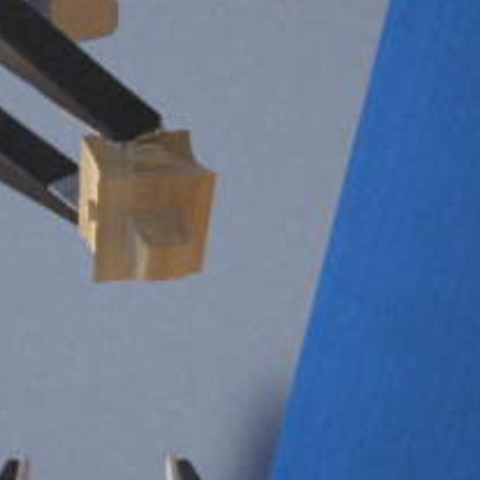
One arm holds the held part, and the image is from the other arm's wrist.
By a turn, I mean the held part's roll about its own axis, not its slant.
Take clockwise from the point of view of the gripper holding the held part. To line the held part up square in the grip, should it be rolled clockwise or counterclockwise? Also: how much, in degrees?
clockwise, 5°
